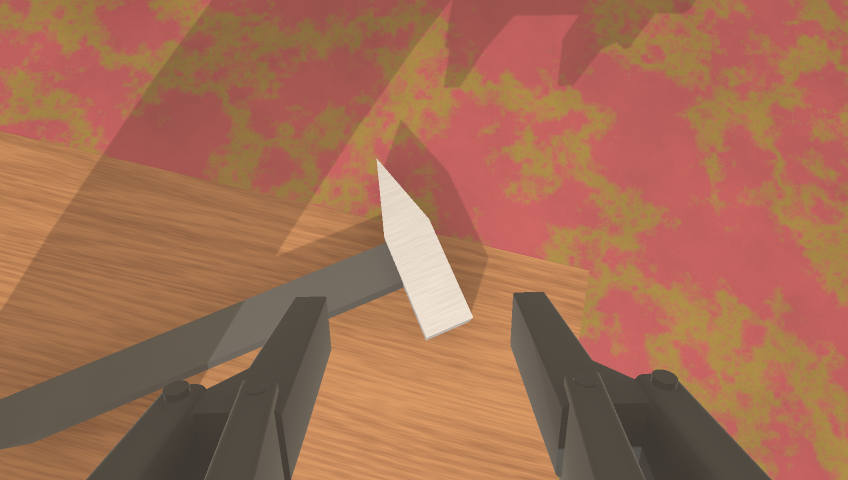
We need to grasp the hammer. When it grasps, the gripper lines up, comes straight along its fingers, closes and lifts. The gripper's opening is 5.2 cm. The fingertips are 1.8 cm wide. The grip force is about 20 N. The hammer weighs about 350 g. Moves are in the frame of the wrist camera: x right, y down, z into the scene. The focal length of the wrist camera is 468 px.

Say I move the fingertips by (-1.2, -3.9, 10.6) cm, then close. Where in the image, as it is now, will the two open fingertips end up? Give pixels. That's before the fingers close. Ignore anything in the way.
(347, 210) and (449, 209)

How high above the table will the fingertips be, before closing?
1.3 cm

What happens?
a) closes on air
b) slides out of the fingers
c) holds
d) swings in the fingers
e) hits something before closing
c
